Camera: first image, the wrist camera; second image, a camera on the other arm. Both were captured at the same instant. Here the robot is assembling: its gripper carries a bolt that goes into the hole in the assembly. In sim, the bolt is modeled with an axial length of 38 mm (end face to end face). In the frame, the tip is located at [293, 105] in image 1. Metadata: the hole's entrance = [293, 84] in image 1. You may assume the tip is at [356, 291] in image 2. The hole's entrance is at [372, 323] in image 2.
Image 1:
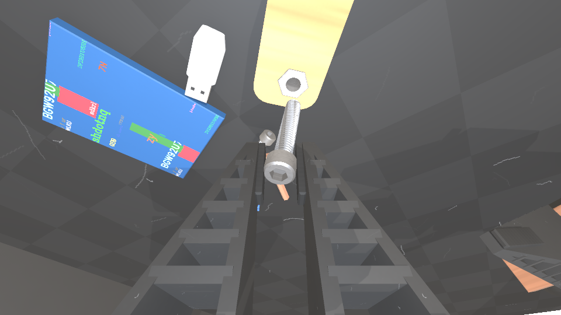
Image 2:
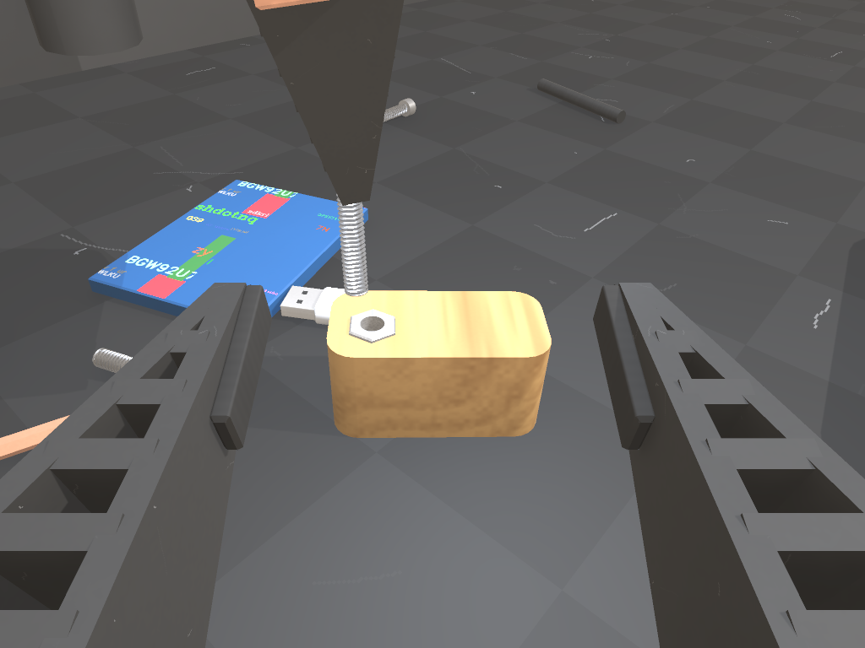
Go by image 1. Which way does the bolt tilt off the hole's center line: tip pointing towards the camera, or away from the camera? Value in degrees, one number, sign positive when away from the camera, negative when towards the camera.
1

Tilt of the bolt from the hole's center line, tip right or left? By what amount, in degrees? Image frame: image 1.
right, 8°

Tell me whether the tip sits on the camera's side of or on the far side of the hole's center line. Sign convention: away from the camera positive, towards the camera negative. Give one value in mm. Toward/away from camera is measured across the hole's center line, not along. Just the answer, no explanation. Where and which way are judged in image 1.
3.6

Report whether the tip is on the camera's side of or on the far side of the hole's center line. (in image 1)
far side
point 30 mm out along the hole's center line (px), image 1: [296, 125]
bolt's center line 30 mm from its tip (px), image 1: [282, 155]
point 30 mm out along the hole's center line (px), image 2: [369, 220]
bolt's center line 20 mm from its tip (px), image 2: [350, 214]
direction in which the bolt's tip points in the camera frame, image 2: [0.01, 0.87, 0.50]
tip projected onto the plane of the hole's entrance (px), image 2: [358, 325]
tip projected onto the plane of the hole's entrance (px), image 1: [292, 92]

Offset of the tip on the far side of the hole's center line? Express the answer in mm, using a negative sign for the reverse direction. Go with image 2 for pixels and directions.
-0.4
